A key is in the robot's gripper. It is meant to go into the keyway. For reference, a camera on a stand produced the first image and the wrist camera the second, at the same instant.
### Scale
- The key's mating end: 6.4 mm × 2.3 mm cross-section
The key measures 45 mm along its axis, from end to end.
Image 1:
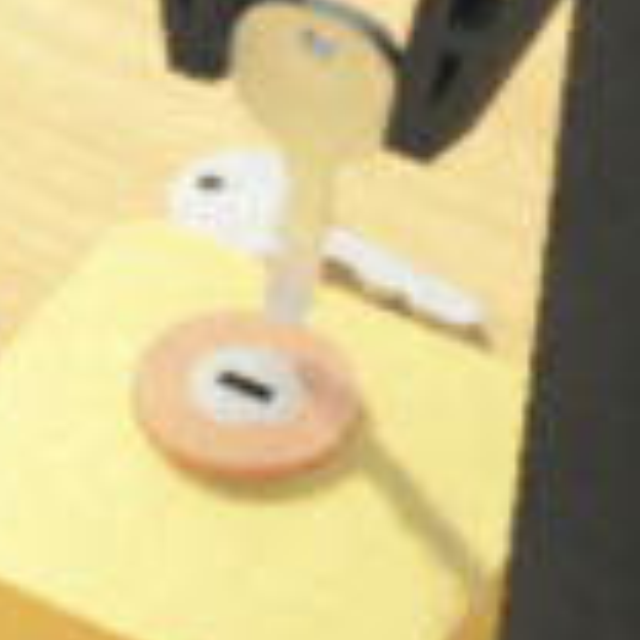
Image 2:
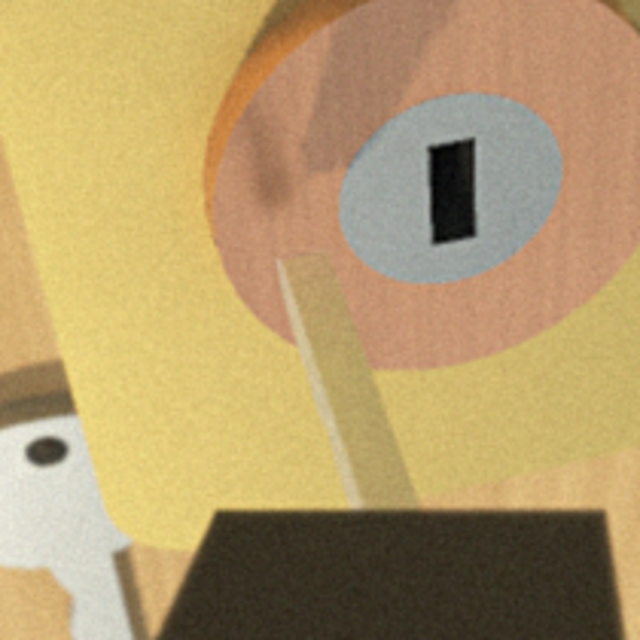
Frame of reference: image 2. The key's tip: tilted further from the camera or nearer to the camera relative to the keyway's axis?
Further
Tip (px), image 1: (283, 318)
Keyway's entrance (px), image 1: (245, 386)
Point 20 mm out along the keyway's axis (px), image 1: (256, 254)
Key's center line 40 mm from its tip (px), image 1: (322, 45)
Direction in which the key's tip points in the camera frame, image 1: [-0.08, 0.76, 0.64]
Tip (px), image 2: (300, 268)
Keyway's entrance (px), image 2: (452, 192)
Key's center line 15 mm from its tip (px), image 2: (370, 471)
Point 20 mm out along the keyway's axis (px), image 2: (574, 456)
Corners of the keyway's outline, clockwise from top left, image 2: (426, 145), (474, 136), (476, 236), (431, 245)
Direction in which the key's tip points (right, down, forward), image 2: [-0.31, -0.73, 0.61]
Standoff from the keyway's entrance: 3.2 mm
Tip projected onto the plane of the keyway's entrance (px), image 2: (286, 229)
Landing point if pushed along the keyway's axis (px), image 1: (282, 338)
